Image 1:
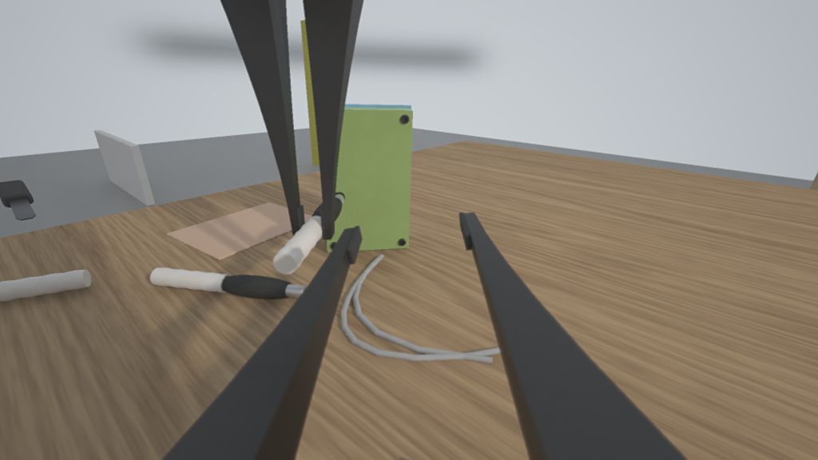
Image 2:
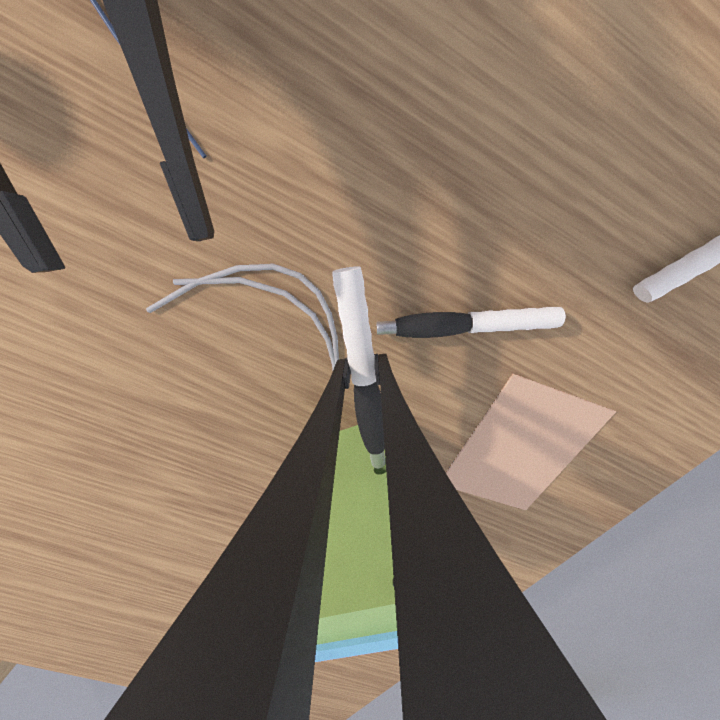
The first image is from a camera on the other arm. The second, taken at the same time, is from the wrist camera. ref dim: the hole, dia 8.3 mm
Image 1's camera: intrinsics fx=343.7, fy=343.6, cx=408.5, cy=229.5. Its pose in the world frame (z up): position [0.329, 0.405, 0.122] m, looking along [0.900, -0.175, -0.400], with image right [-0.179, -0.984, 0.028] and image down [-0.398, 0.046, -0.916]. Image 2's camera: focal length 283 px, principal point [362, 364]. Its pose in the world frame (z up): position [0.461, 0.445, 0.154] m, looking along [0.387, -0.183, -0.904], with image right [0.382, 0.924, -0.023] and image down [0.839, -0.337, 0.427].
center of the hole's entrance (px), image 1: [339, 197]
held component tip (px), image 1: [339, 199]
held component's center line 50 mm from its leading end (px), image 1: [316, 225]
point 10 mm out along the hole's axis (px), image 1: [339, 202]
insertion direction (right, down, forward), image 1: [-0.18, -0.40, 0.90]
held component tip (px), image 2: [378, 463]
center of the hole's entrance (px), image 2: [381, 467]
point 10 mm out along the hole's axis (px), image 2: [374, 454]
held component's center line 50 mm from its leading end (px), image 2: [364, 378]
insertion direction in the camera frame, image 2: [0.38, 0.84, 0.39]
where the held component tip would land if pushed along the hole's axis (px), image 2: [381, 468]
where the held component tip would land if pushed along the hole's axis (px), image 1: [339, 197]
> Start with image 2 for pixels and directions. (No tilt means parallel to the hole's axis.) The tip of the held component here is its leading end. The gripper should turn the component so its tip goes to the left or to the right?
So the tip goes to the right.
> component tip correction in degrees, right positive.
13
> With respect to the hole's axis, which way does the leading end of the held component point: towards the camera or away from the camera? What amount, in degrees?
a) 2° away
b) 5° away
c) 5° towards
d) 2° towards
b
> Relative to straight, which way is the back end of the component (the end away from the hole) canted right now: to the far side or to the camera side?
Camera side
